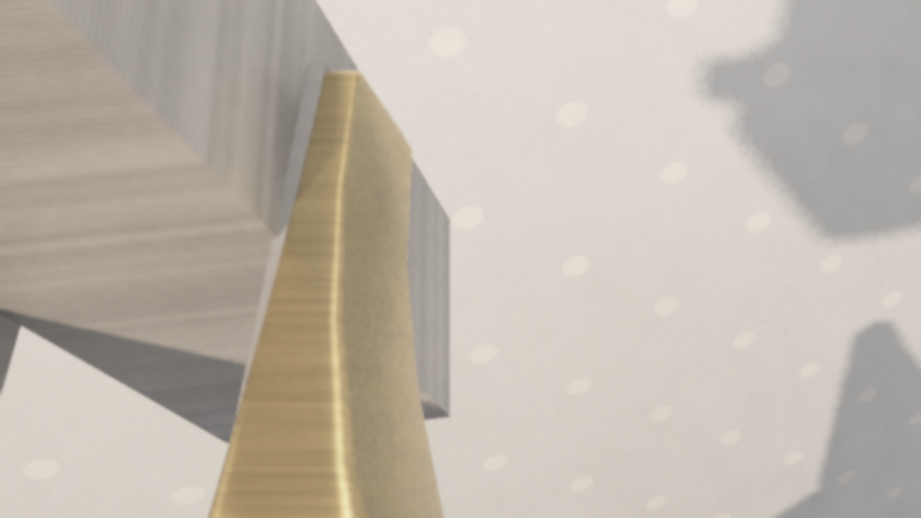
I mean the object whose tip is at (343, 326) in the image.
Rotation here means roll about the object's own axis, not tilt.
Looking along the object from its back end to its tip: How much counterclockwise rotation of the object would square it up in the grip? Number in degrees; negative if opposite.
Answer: -8
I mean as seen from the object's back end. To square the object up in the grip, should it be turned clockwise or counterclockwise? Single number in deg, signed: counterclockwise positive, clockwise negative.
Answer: -8
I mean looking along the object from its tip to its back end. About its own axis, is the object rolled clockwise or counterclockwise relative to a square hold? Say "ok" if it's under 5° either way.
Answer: clockwise
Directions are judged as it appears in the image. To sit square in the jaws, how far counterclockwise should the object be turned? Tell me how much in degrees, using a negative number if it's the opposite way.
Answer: -8
